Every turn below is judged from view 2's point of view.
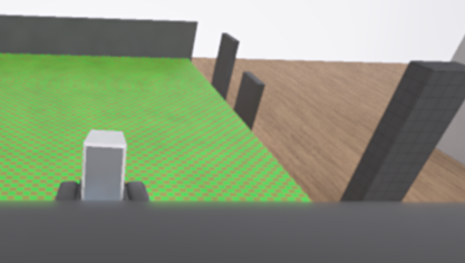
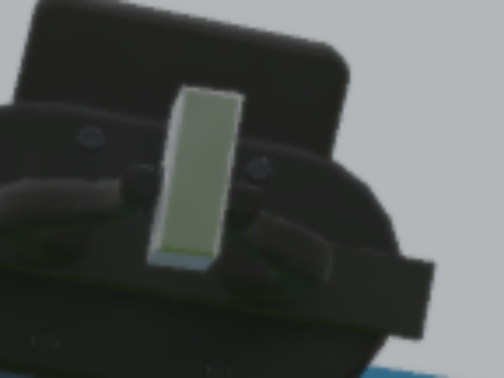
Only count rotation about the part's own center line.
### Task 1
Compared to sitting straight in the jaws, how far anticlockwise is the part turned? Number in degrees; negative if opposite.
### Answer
3
